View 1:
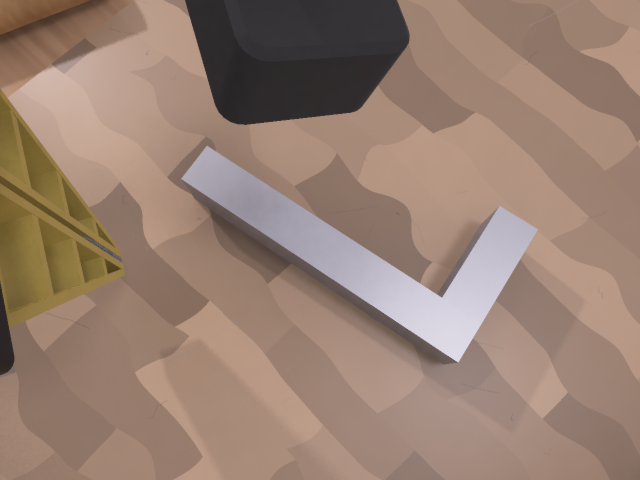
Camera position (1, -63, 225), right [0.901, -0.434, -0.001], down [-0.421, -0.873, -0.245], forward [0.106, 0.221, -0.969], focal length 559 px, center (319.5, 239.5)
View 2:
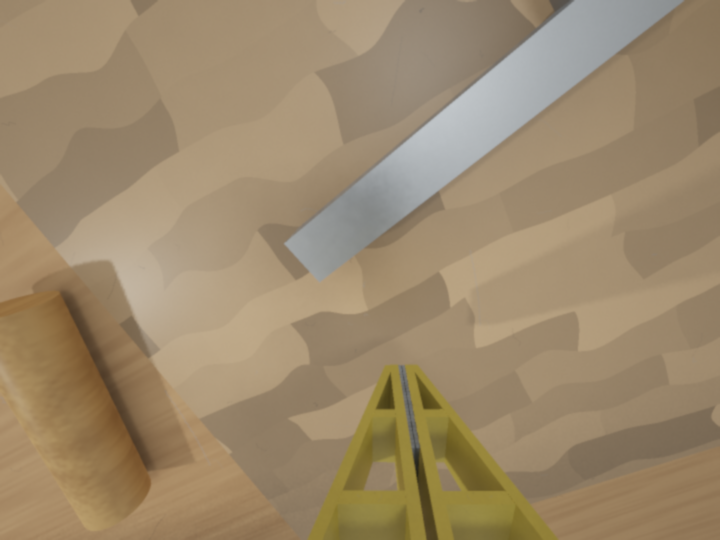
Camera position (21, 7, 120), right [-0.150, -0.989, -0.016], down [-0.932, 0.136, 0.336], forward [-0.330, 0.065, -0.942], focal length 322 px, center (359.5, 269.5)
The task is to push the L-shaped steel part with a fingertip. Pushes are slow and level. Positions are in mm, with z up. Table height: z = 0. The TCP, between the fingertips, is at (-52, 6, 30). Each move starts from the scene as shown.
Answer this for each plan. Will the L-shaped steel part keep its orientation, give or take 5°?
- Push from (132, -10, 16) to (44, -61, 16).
No.
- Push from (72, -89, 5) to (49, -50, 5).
Yes.
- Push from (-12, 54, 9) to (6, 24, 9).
Yes.
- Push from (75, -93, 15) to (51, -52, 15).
Yes.
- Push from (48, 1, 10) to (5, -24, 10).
No.
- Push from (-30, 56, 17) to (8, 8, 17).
Yes.
